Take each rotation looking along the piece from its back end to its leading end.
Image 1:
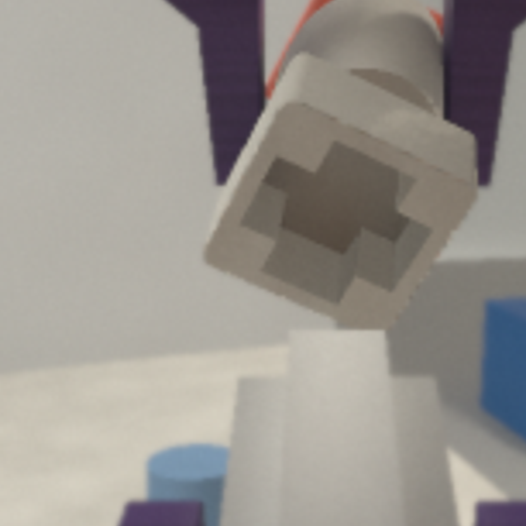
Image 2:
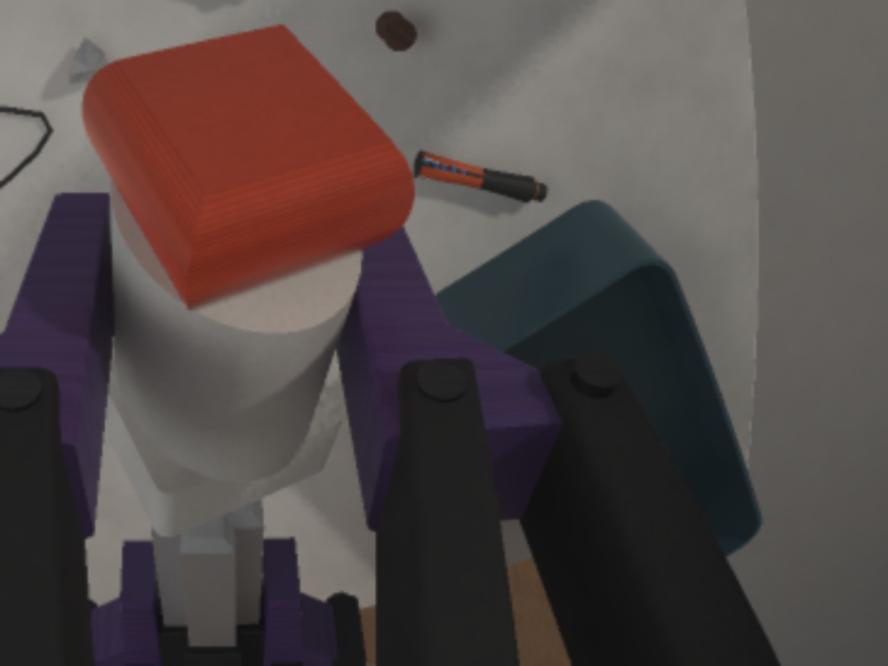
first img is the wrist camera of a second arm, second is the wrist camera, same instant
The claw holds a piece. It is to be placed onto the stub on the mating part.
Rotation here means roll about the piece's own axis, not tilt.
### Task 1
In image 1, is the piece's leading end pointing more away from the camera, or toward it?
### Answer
toward
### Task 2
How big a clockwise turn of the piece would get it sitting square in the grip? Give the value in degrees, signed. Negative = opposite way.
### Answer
25.8
